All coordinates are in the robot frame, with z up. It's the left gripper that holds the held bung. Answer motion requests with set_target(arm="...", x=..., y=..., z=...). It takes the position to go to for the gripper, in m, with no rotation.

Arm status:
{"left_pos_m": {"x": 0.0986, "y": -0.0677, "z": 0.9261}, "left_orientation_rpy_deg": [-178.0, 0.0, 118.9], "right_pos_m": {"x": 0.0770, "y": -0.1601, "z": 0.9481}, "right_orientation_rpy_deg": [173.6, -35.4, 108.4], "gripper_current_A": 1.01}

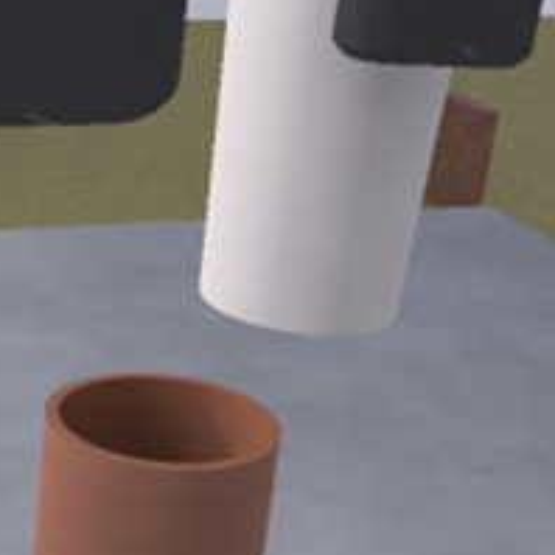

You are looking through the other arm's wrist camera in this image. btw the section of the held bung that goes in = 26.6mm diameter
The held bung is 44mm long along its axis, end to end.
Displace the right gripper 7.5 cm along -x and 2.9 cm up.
set_target(arm="right", x=0.0020, y=-0.1601, z=0.9771)
